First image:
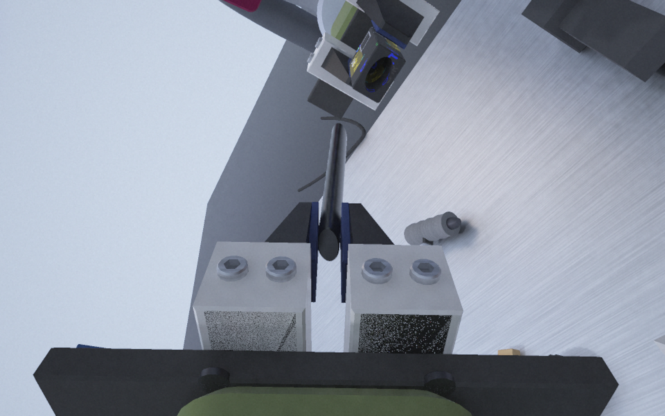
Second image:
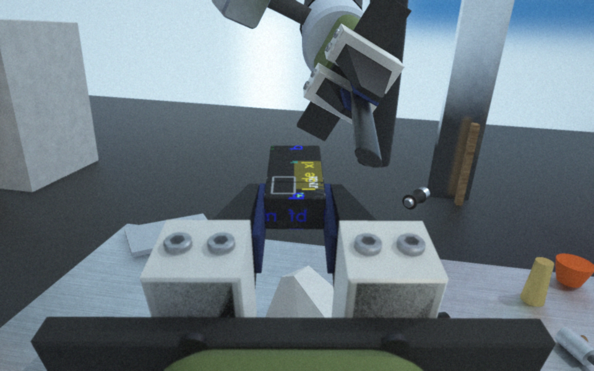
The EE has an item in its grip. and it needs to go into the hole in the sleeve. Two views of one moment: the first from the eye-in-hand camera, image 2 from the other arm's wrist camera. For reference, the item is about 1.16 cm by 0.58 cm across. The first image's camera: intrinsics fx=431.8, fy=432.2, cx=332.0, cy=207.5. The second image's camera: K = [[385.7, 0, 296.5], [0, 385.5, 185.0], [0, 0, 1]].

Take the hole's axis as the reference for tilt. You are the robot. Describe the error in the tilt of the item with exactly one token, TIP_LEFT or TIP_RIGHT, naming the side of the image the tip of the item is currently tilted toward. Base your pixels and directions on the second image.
TIP_LEFT
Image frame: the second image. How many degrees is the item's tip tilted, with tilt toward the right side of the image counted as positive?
-5.2°
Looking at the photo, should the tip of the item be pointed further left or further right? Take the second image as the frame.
It should be pointed further right.
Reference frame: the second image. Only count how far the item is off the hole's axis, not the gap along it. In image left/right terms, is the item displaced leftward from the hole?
No
